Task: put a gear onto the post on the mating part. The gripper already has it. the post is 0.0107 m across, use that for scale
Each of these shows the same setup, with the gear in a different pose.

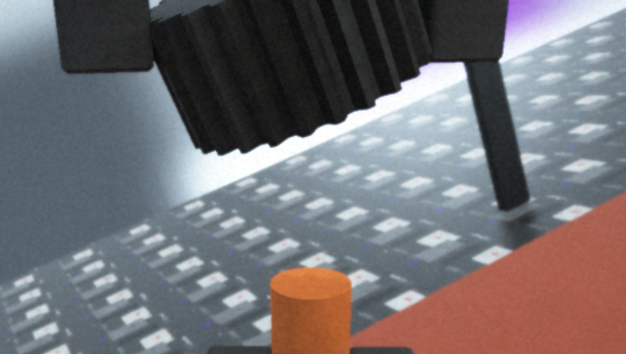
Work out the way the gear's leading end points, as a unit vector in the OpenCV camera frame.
[0.35, 0.80, 0.49]

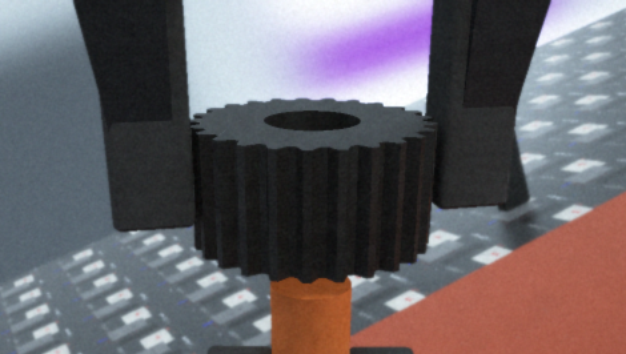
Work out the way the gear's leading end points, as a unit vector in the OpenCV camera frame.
[-0.01, 0.90, 0.44]

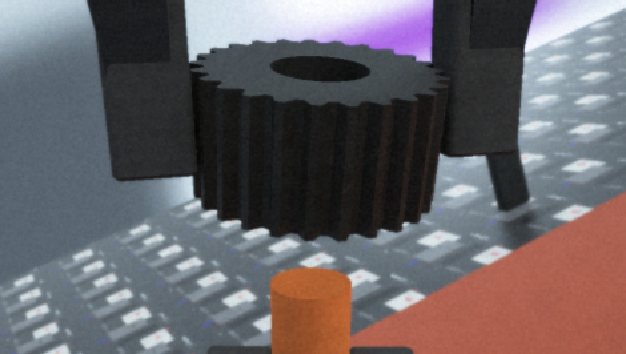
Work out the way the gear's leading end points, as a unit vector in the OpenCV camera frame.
[-0.05, 0.85, 0.52]

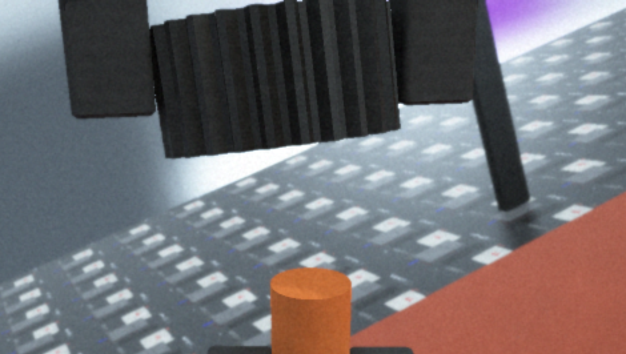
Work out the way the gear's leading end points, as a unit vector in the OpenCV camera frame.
[0.12, 0.96, 0.26]

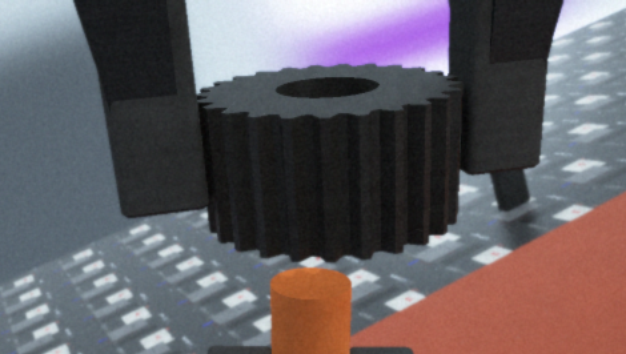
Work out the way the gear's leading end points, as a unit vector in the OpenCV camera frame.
[0.05, 0.89, 0.46]

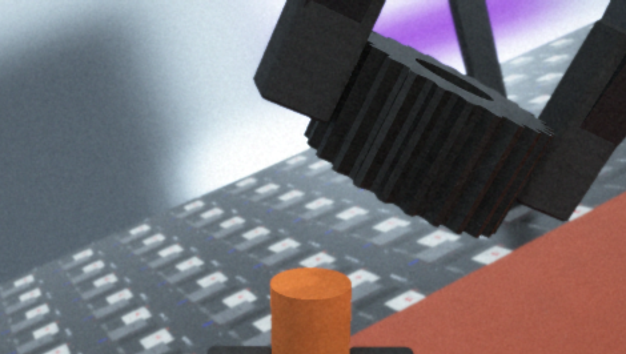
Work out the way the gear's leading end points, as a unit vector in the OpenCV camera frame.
[-0.42, 0.80, 0.42]
